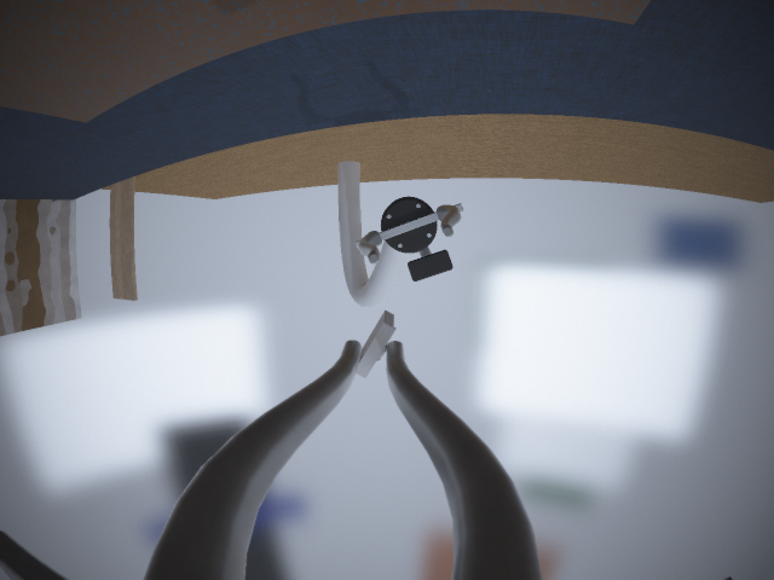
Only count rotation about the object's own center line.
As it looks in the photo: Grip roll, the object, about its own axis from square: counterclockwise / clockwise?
clockwise
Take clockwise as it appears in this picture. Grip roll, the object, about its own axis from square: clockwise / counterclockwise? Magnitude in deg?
clockwise, 29 degrees
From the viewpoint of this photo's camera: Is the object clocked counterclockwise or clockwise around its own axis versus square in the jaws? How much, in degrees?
clockwise, 29 degrees
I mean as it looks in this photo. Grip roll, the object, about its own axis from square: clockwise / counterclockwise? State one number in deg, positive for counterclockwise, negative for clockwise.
-29
